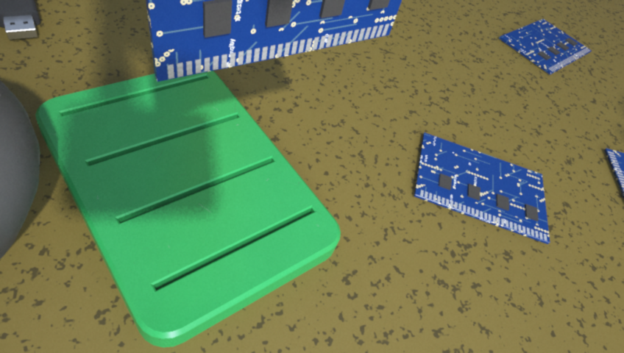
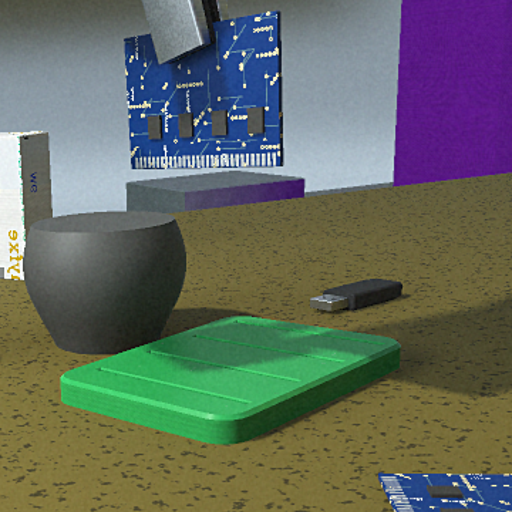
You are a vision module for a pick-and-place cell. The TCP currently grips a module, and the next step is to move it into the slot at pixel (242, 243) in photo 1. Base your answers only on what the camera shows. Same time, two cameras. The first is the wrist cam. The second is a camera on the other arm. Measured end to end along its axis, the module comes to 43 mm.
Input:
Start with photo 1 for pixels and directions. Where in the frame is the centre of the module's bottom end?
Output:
(286, 54)
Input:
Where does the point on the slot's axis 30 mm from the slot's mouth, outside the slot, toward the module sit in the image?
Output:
(251, 192)
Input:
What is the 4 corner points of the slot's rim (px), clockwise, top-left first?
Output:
(154, 283), (310, 207), (314, 211), (157, 288)
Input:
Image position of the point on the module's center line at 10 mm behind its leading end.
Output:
(292, 17)
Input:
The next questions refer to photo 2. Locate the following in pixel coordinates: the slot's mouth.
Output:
(168, 384)
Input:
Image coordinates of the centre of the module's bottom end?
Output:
(201, 167)
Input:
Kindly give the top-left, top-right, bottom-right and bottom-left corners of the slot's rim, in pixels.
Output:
(98, 369), (102, 368), (248, 401), (244, 402)
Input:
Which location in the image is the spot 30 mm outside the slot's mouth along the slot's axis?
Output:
(166, 298)
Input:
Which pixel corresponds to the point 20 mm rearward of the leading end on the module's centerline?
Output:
(198, 103)
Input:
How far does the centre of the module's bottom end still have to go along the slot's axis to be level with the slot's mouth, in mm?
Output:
72.3 mm
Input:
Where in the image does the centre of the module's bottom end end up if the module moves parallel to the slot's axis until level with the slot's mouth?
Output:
(202, 383)
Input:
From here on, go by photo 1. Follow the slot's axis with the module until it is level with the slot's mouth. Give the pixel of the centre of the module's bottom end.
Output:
(252, 217)
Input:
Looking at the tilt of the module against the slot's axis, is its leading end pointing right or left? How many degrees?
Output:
2° right
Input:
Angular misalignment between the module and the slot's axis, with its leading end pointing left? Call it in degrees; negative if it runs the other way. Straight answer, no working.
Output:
-2
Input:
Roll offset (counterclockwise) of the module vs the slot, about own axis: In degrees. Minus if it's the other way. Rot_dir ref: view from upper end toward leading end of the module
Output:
-6
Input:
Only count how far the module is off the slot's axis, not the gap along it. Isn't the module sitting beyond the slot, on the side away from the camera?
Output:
Yes
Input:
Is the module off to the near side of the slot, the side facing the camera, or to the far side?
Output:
far
